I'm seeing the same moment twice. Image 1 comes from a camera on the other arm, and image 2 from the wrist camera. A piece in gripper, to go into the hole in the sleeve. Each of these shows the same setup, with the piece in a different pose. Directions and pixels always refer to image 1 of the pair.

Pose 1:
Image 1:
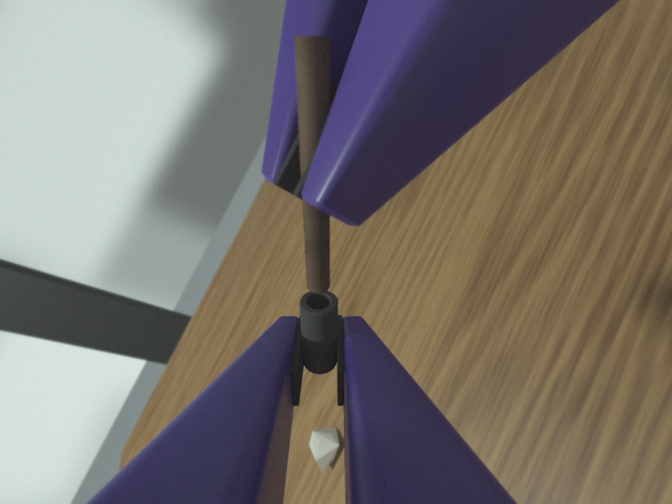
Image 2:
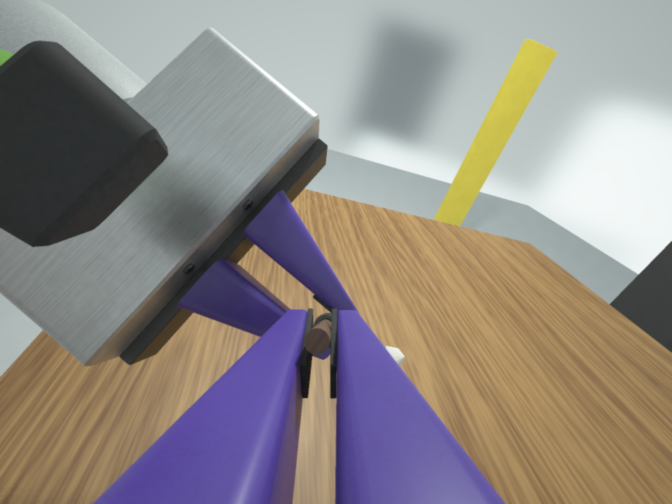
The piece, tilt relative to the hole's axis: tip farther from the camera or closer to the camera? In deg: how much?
0°
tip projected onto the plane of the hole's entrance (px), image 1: [318, 300]

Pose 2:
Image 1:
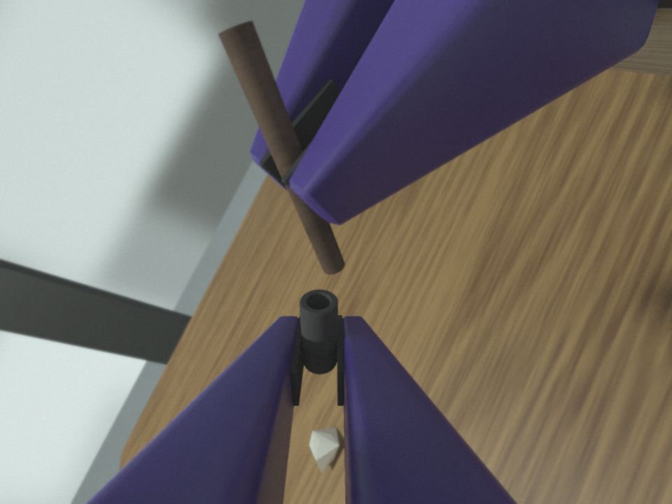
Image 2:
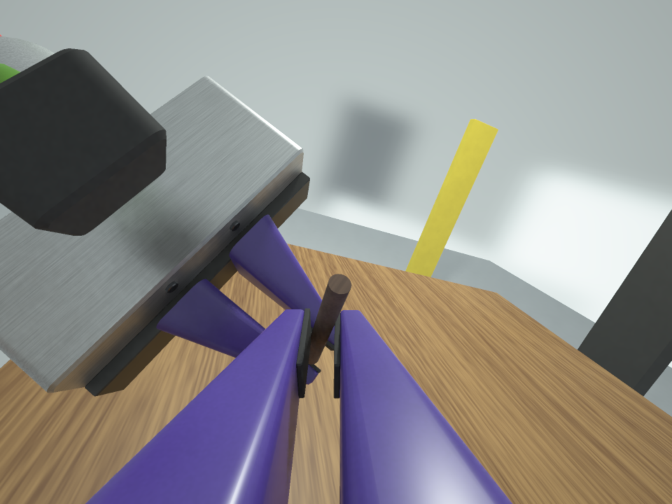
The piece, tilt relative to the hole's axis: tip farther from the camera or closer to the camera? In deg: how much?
farther, 4°
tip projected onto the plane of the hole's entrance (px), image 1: [333, 293]

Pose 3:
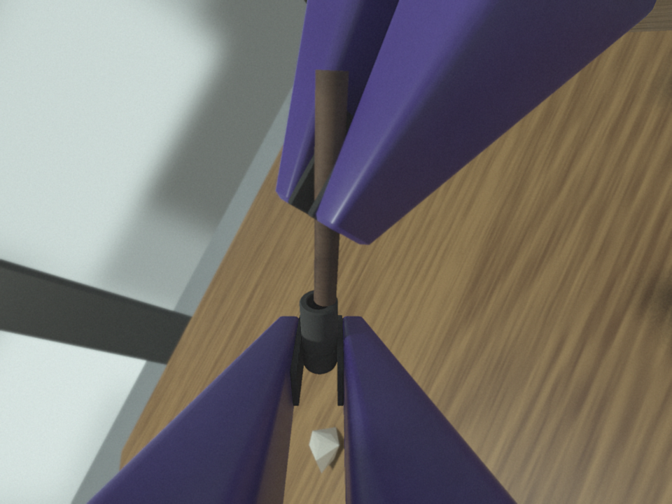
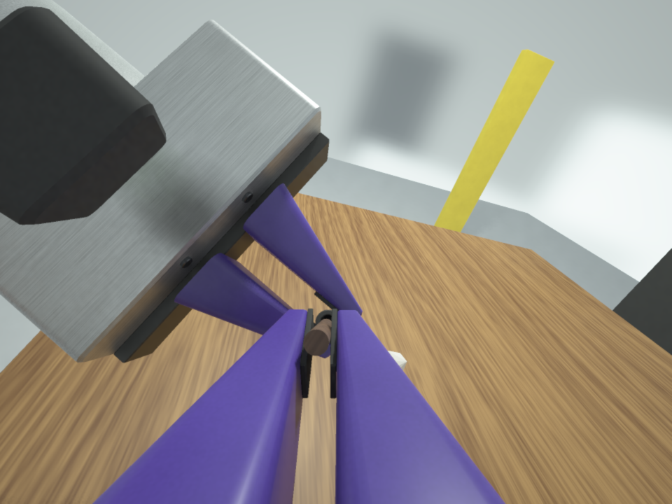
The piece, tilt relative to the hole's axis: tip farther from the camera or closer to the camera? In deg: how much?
closer, 1°
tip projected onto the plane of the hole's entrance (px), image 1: [325, 299]

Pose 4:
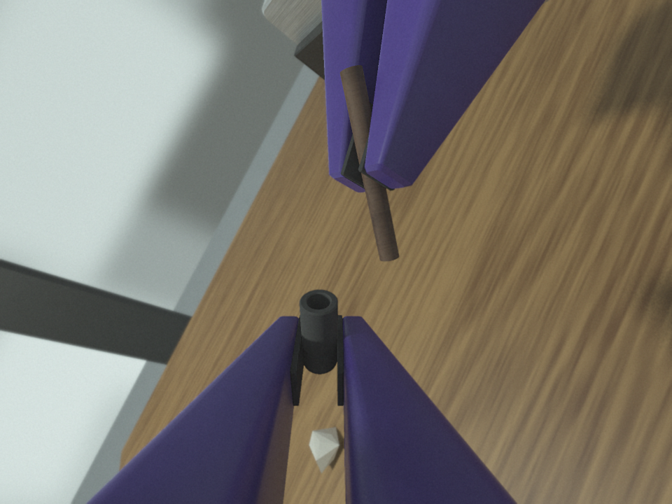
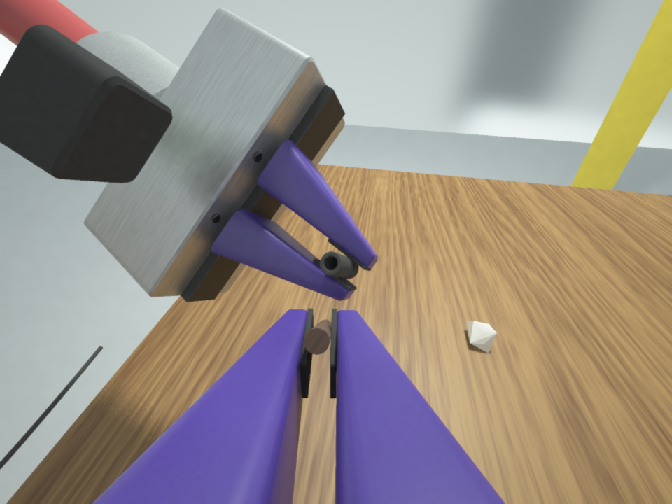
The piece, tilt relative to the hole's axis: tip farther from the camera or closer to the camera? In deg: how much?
closer, 15°
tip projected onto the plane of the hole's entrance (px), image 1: [388, 266]
